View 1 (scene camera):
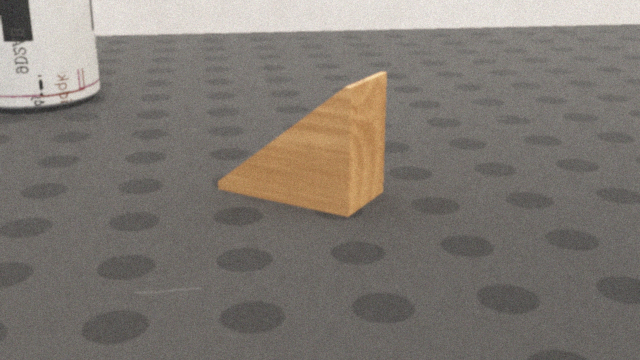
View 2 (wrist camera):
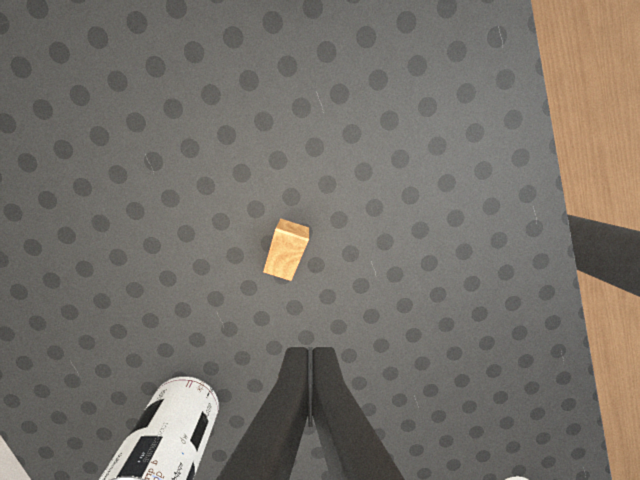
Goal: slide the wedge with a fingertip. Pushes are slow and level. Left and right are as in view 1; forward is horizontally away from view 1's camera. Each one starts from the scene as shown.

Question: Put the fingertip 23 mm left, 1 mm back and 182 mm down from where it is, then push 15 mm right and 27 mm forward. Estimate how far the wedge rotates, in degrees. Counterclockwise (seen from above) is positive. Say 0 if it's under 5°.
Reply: -45

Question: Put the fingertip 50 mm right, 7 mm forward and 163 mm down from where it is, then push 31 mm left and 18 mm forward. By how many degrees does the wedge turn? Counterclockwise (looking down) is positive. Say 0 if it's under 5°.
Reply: 21

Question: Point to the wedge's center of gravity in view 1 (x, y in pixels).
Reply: [319, 153]

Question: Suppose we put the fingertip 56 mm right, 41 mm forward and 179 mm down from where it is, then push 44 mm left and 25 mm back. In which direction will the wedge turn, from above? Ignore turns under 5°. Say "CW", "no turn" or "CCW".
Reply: CW

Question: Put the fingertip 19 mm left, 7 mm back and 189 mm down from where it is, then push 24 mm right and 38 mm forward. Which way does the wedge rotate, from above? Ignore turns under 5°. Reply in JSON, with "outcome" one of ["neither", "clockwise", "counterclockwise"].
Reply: {"outcome": "clockwise"}

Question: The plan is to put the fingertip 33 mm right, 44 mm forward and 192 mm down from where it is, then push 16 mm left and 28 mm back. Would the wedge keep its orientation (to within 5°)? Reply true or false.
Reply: false

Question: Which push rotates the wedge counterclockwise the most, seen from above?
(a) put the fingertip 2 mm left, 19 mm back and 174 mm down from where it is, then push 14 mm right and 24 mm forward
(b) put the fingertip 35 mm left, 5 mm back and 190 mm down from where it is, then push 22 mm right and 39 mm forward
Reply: (a)

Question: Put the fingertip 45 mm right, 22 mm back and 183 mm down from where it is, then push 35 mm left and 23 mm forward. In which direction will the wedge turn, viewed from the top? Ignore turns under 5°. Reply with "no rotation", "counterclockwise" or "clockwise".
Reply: clockwise
